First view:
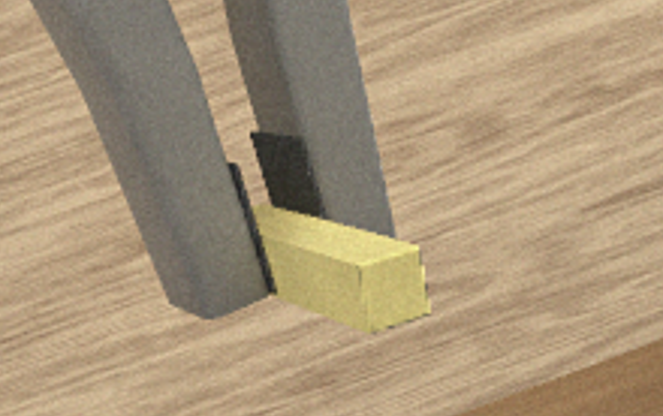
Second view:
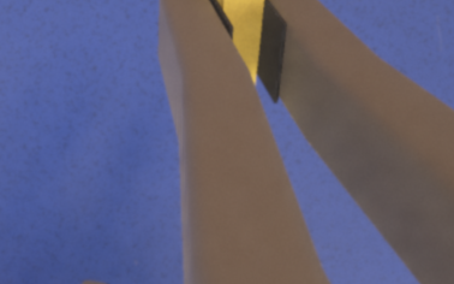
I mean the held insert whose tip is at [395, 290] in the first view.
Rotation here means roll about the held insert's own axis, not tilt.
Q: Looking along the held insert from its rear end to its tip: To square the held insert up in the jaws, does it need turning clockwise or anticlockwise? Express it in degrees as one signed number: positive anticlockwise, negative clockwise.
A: -5

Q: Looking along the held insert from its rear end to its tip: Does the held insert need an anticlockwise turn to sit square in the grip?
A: no
